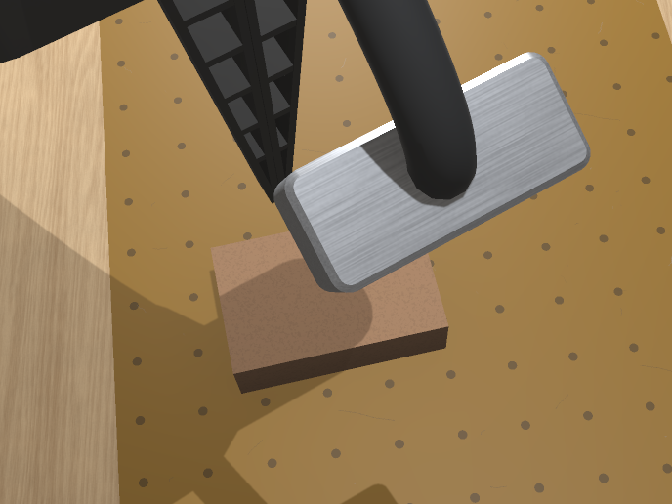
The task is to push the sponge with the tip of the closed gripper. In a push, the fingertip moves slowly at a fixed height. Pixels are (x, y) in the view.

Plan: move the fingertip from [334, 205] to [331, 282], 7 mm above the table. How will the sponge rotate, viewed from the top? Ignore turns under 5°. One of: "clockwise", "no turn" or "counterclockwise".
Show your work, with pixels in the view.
In the view, it goes mostly down.
The center of mass is at [328, 298]. Projected to the push's height, it's at [329, 304].
The push's line passes through the center of mass.
Pushing down, through the center of mass, slides it with almost no turn.
Answer: no turn
